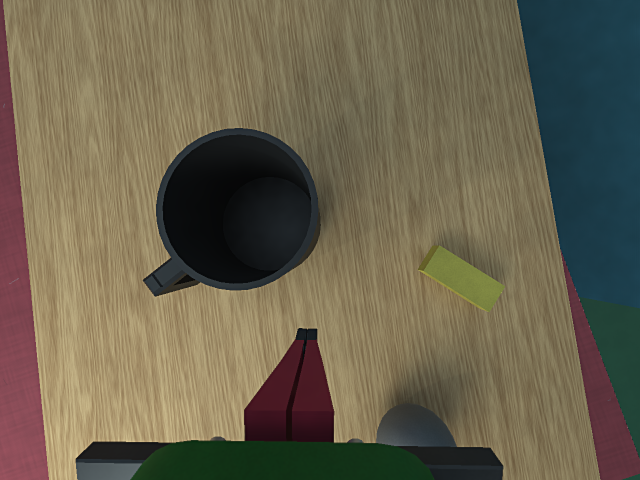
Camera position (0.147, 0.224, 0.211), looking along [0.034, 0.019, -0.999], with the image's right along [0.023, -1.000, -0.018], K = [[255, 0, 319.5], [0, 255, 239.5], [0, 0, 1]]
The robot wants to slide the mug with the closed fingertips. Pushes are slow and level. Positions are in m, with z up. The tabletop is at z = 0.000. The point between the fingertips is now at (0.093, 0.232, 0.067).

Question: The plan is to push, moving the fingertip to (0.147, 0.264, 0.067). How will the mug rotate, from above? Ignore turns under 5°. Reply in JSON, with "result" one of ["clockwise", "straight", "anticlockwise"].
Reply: {"result": "straight"}
